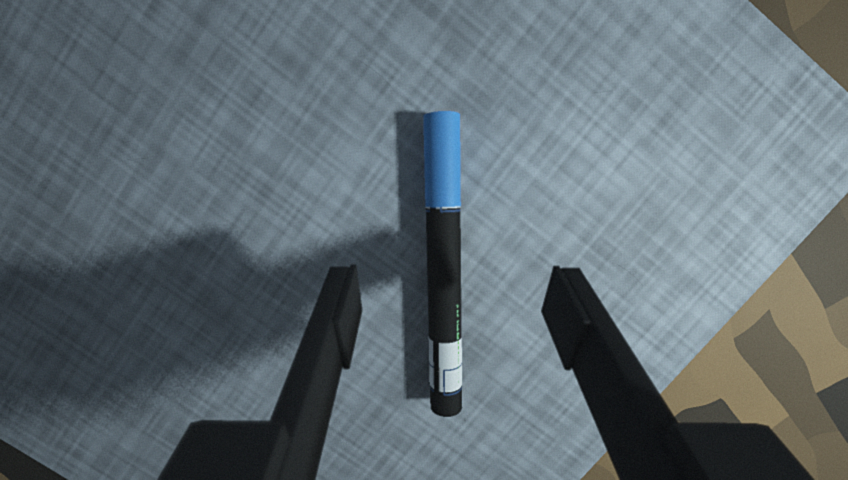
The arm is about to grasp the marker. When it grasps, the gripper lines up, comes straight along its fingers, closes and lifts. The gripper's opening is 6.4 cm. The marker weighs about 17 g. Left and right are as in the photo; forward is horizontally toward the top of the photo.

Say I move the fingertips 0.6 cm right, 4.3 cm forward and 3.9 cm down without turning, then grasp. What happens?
It's held firmly, and lifts cleanly.
